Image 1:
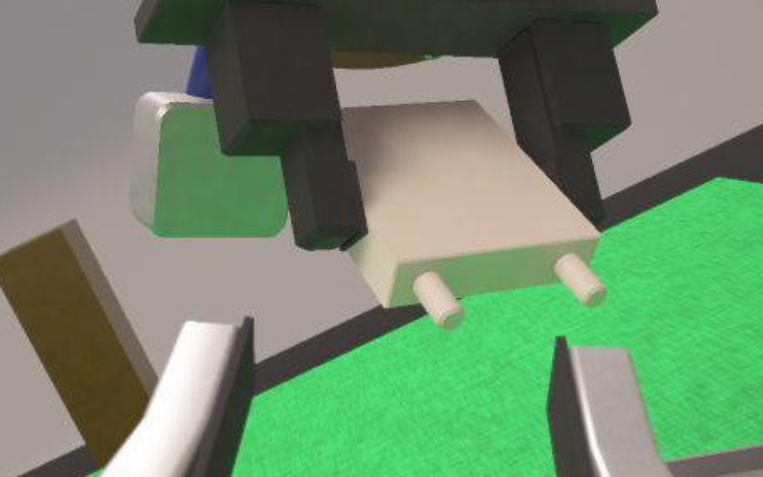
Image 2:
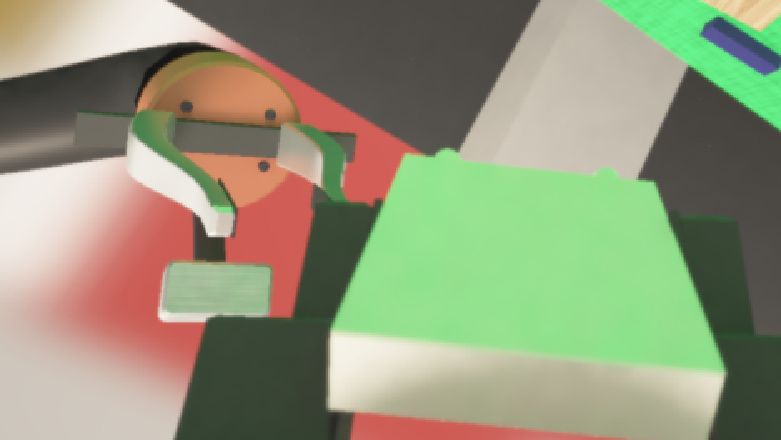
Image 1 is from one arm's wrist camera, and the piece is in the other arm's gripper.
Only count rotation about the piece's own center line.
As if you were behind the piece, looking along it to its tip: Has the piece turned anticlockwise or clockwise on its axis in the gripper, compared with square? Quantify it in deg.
clockwise, 4°
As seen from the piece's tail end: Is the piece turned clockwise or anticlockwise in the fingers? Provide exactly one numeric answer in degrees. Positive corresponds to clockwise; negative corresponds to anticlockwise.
+4
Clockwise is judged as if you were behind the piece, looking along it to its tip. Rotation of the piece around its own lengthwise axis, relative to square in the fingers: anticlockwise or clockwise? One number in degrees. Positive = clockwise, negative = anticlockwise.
+4
